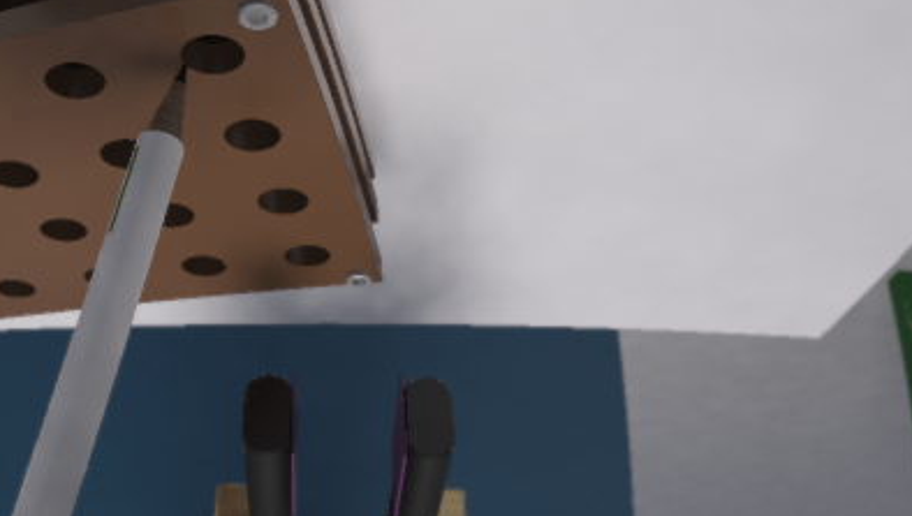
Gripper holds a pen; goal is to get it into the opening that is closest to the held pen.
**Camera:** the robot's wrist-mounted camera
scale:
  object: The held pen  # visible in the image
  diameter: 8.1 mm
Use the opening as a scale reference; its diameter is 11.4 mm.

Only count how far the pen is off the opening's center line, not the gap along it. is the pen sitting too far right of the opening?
no

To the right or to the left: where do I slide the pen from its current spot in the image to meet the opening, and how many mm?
To the right, 5 mm

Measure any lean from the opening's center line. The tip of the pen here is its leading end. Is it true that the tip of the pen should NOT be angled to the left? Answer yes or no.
no

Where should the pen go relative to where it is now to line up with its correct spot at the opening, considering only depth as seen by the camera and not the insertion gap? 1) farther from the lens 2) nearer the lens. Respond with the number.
2

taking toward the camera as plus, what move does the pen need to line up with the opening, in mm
+3 mm
